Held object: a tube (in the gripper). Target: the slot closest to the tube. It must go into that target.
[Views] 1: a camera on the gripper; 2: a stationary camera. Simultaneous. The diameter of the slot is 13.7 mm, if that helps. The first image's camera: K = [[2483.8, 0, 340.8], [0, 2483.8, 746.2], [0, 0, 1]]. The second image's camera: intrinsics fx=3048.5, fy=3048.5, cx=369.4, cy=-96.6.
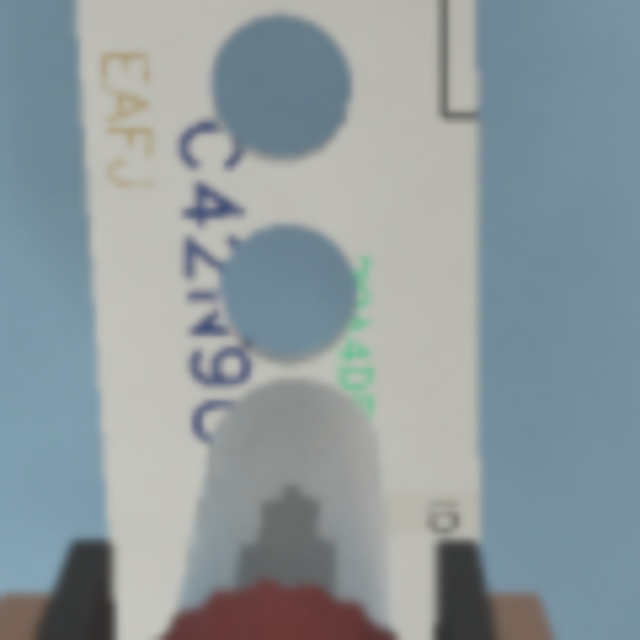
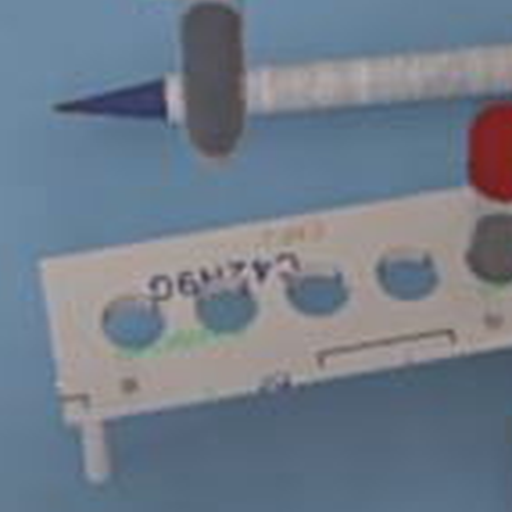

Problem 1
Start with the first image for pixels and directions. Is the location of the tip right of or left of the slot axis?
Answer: right

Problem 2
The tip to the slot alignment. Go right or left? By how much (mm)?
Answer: 2 mm left

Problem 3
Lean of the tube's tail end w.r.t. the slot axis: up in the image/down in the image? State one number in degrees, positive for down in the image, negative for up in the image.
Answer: 0.0

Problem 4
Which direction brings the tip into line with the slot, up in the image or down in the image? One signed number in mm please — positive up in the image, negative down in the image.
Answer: 1

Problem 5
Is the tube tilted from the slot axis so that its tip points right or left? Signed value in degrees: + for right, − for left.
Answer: 0.0
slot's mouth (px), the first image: (287,295)
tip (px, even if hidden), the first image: (297,428)
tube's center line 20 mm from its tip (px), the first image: (293,494)
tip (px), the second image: (217,163)
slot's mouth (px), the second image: (226,305)
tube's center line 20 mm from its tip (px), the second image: (213,102)
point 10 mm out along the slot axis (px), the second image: (224,278)
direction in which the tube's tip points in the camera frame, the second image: [-0.01, 0.64, 0.77]
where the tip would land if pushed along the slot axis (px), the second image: (224,313)
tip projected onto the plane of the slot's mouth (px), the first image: (307,301)
